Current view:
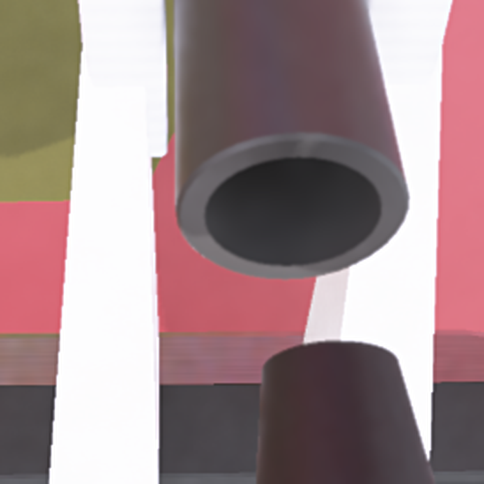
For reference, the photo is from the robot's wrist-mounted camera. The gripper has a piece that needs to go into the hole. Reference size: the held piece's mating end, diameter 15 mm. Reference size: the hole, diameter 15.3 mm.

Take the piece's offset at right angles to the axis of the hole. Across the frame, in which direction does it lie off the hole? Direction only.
right

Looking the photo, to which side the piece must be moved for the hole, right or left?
Left

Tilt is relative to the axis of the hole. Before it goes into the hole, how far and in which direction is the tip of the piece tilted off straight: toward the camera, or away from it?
7° toward the camera

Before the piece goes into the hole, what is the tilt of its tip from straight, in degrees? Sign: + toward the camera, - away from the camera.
+7°

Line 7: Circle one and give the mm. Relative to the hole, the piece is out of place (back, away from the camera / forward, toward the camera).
Back, away from the camera, 7 mm

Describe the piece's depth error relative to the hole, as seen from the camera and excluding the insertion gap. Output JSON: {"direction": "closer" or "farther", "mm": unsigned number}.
{"direction": "farther", "mm": 7}

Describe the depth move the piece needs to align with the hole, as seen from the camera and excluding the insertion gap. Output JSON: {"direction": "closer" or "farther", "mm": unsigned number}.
{"direction": "closer", "mm": 7}
